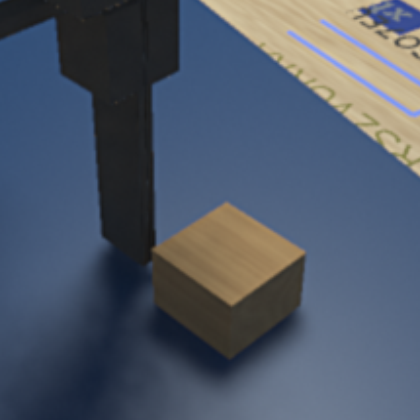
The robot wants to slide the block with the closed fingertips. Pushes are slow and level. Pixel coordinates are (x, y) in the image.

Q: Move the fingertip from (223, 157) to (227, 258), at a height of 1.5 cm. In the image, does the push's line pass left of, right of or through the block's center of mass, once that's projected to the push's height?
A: Through it

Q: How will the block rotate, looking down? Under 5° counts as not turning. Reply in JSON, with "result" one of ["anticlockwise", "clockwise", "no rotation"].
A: {"result": "no rotation"}
